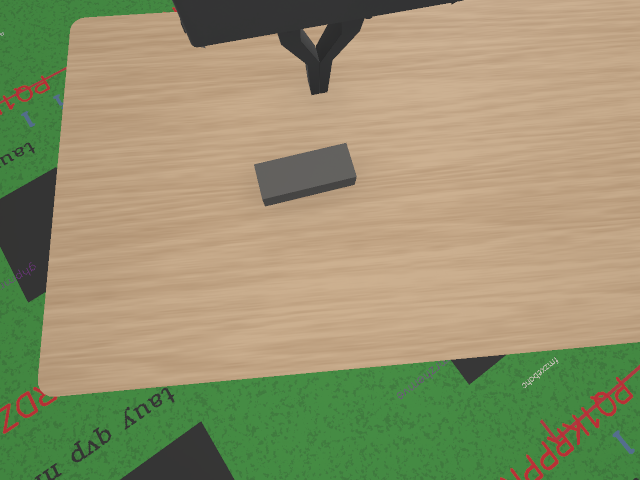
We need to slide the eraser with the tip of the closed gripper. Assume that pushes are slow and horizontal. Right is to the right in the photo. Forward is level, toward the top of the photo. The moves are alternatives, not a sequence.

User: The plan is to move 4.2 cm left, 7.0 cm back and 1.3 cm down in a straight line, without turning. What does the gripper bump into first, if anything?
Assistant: The table

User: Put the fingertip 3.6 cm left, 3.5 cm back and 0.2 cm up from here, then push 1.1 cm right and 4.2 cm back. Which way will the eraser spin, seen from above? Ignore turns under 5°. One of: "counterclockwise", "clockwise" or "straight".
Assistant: counterclockwise

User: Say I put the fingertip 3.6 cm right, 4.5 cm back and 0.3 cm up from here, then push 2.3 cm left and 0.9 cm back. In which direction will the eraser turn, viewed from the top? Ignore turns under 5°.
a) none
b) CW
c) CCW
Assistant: a
